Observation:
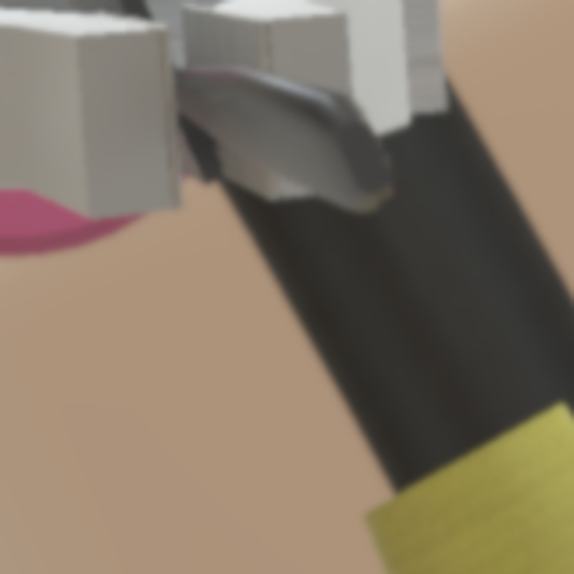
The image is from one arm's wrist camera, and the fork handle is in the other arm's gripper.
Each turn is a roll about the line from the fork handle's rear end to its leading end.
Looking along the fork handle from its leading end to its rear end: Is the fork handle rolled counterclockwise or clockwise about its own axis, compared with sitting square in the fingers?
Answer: counterclockwise
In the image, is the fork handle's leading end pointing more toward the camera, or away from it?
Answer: toward
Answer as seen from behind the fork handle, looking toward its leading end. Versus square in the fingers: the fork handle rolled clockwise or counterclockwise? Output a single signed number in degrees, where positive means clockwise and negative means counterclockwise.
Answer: 20.6
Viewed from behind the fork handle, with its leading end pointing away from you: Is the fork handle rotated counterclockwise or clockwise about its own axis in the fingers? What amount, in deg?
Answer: 20.6 degrees clockwise
